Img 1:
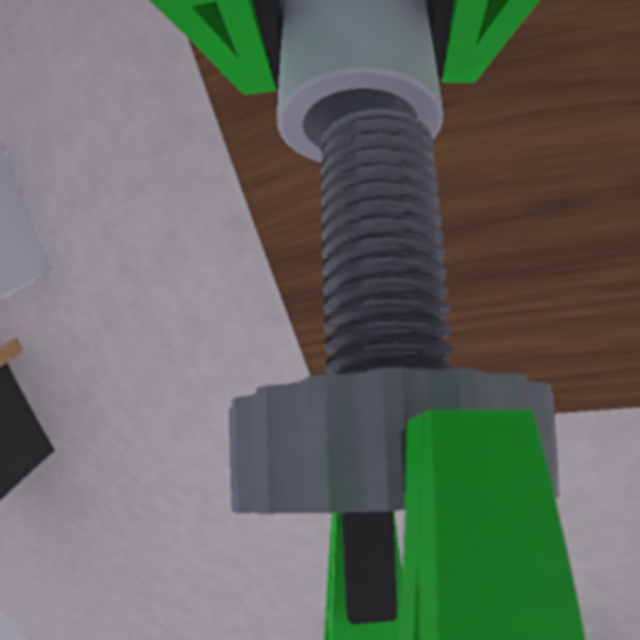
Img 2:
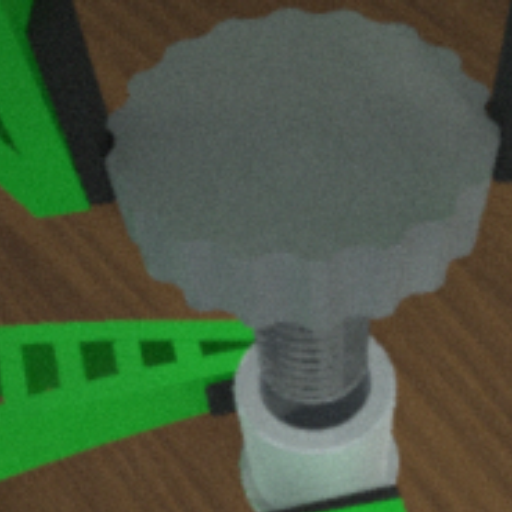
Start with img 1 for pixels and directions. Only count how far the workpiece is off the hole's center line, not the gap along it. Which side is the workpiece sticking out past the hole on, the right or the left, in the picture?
right
